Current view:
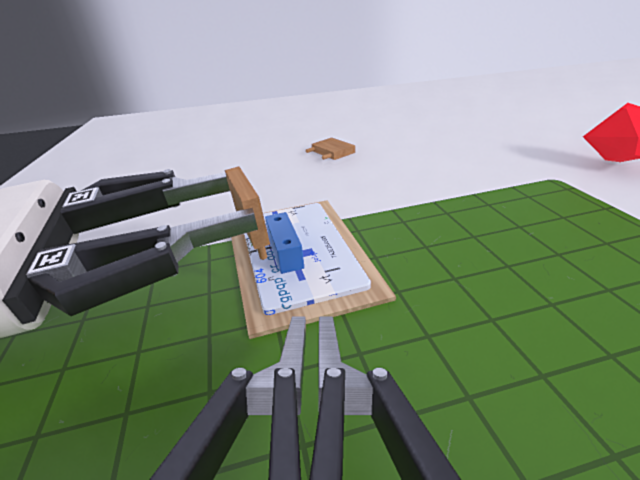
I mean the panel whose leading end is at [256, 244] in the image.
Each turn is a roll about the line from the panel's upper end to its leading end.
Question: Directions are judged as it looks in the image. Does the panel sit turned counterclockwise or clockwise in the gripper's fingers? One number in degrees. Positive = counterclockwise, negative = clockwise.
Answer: 7
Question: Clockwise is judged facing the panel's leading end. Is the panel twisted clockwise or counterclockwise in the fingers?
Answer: clockwise
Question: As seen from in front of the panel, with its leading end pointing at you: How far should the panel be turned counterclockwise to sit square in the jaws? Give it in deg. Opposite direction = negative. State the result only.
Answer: 7
